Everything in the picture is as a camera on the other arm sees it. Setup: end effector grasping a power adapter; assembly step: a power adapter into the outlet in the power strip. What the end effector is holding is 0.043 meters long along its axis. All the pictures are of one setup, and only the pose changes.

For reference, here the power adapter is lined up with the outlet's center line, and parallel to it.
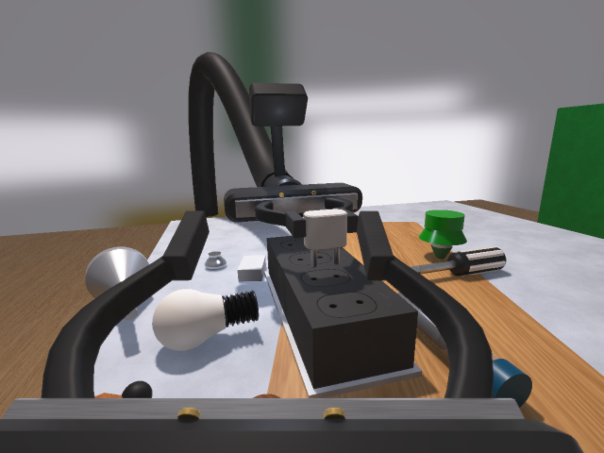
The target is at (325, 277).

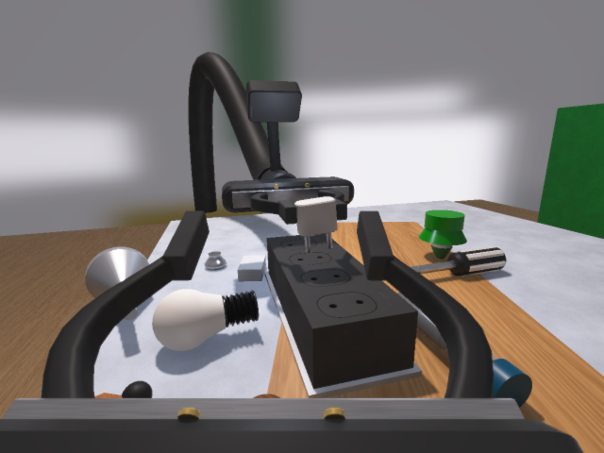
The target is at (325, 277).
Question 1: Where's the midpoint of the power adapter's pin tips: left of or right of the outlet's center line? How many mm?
4.9 mm left

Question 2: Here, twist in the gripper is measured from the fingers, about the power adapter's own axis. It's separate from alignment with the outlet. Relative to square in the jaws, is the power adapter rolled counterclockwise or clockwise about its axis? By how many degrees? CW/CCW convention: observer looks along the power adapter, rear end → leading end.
0 deg

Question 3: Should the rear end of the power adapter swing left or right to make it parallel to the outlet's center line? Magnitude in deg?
5 deg right

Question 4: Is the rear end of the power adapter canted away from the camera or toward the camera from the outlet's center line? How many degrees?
2 deg toward

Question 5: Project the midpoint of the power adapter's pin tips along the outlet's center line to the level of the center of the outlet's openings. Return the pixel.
(319, 268)

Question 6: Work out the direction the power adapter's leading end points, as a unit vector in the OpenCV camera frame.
[0.10, 0.95, 0.29]

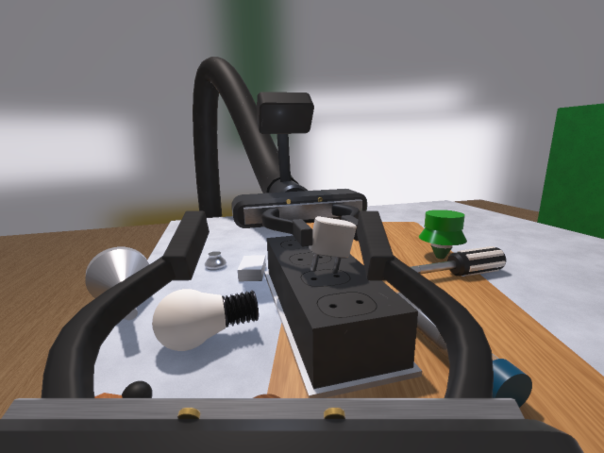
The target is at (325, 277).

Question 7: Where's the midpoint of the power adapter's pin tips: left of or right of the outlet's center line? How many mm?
1.1 mm left

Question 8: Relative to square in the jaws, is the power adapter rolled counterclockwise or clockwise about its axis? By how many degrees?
0 deg

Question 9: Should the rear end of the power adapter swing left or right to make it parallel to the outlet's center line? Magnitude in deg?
13 deg left

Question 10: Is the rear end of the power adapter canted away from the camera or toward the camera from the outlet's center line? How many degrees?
3 deg away

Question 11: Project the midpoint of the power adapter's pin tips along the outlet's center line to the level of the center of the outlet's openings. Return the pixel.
(324, 274)

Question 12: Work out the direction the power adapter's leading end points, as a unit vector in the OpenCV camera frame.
[-0.21, 0.95, 0.22]
